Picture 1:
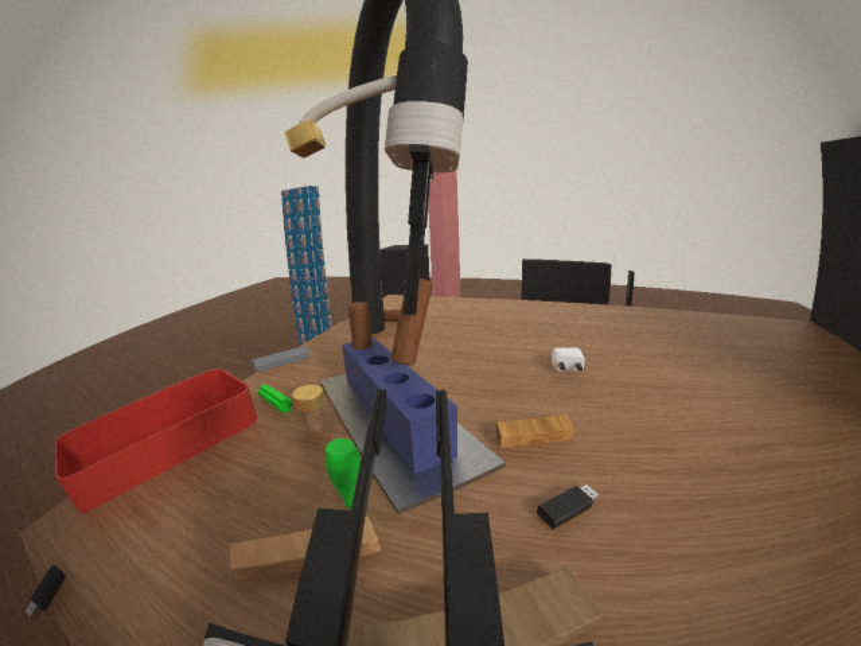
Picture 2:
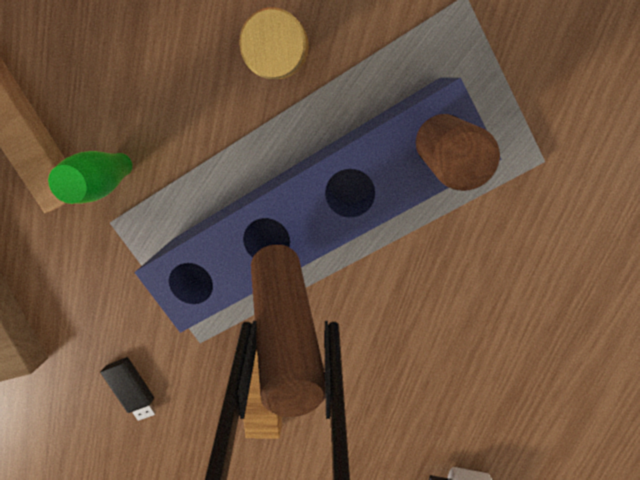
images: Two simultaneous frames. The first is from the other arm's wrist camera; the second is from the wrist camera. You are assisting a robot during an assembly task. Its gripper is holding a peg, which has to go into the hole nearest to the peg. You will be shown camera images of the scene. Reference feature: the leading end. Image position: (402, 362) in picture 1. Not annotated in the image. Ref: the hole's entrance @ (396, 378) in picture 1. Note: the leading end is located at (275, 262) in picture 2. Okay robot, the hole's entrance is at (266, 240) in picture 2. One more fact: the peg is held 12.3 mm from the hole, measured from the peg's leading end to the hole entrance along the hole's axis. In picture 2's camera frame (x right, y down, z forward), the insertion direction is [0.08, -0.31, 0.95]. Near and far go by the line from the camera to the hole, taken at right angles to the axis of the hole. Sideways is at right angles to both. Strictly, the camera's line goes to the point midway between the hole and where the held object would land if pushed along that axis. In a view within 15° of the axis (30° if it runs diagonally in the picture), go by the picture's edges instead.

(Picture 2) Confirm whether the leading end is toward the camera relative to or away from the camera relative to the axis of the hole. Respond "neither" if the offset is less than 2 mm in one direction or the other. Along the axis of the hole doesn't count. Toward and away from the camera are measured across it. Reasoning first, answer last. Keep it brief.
Picture 2: leading end at (275, 262), hole at (266, 240)
Picture 1: leading end at (402, 362), hole at (396, 378)
Let g be the gap along the axis, d the offset away from picture 2's camera, and s the offset to the right in picture 2
s ≈ 8.0 mm
In picture 2 it looks 6.8 mm out along the axis: 0.38 g + 0.92 d - 0.04 s = 6.8
In picture 1 it looks 13.2 mm out along the axis: 0.89 g - 0.27 d + 0.36 s = 13.2
Solving: g = 12.4 mm, d = 2.6 mm
Final answer: away
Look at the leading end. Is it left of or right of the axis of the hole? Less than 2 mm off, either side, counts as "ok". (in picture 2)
right
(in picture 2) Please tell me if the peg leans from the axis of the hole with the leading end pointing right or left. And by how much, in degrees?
left, 19 degrees
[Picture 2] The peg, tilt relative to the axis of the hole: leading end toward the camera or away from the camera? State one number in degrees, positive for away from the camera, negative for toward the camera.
-7
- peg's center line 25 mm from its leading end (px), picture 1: (408, 334)
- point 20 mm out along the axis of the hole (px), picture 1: (394, 357)
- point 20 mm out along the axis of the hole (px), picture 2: (258, 256)
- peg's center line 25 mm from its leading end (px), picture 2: (280, 298)
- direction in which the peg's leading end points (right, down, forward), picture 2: [-0.16, -0.54, 0.83]
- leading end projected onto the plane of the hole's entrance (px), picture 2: (279, 252)
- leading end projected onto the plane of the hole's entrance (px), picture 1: (403, 374)
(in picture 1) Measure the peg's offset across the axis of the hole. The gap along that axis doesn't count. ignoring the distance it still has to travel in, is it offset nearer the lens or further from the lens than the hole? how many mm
further from the lens, 5.0 mm
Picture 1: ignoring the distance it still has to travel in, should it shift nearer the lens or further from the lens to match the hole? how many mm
nearer the lens, 5.0 mm
